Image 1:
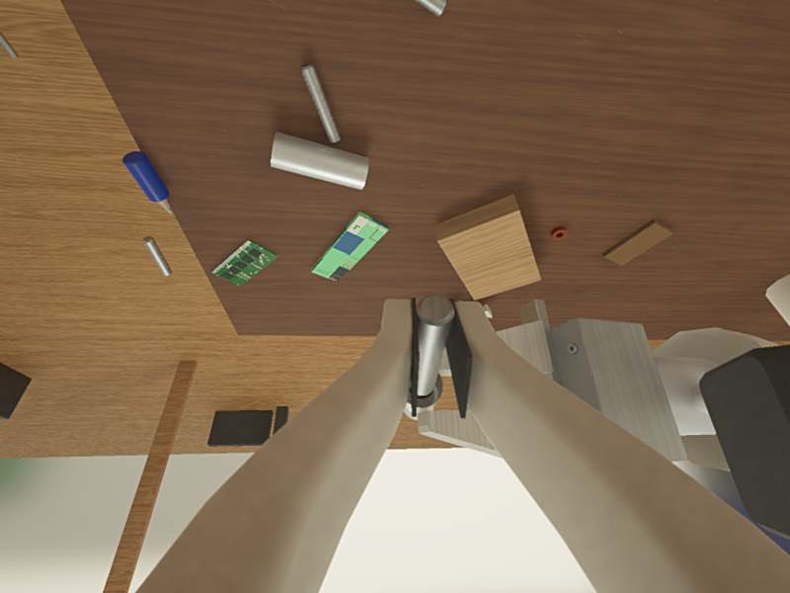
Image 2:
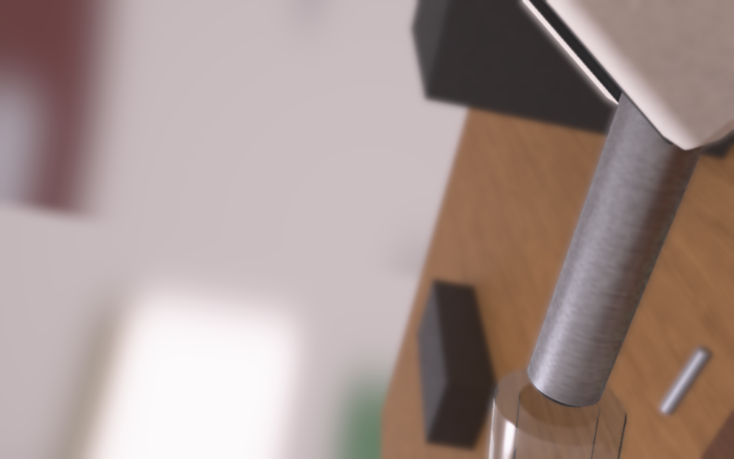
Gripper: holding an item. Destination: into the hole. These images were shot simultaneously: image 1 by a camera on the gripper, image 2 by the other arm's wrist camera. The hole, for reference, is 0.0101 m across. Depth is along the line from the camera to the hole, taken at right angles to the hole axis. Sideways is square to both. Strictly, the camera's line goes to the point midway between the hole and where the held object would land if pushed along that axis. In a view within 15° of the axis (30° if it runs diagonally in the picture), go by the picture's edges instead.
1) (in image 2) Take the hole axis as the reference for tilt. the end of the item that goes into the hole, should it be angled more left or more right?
right
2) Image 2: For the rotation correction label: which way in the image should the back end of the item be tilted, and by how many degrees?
Left, 11°
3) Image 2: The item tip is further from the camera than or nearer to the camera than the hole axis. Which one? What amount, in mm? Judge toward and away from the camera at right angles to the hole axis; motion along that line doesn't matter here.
nearer, 0.2 mm
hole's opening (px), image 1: x=421, y=385
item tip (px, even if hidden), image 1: x=421, y=384
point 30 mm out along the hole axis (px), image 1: x=424, y=368
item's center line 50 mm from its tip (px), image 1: x=434, y=315
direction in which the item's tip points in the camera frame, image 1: [0.00, 0.56, 0.83]
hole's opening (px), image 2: x=558, y=402
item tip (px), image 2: x=561, y=388
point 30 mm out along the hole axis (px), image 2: x=588, y=178
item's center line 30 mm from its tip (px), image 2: x=644, y=166
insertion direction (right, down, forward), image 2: [0.00, 0.93, 0.36]
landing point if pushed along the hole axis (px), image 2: x=559, y=403
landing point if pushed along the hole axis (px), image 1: x=421, y=385
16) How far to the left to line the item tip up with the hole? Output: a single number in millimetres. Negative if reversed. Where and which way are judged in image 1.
0.2
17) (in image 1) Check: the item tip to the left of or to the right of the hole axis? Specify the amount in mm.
right, 0.2 mm
